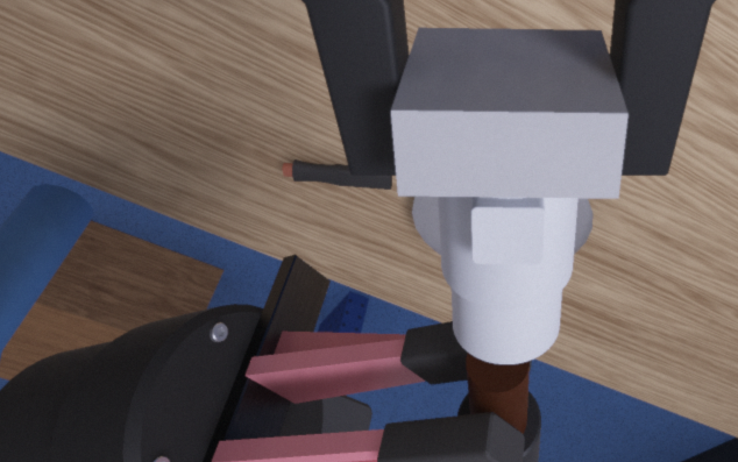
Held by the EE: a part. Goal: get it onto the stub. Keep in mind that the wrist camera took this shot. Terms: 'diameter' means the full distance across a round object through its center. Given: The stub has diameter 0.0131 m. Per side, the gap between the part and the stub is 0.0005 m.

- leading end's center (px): (506, 322)
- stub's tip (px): (497, 361)
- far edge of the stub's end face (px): (497, 332)
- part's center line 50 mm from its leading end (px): (509, 78)
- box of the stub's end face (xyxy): [466, 332, 529, 392]
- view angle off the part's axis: 44°
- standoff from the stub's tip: 18.0 mm
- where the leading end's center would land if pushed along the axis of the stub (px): (506, 368)
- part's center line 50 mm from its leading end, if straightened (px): (505, 126)
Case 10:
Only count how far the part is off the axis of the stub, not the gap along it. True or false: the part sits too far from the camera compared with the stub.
False
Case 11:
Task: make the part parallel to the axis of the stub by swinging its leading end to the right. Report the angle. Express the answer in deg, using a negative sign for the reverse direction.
1
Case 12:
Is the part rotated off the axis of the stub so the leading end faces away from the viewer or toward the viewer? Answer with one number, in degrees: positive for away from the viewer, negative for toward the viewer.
-14
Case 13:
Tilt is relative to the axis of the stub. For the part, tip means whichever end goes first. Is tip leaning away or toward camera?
toward
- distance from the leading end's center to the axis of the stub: 2.4 mm
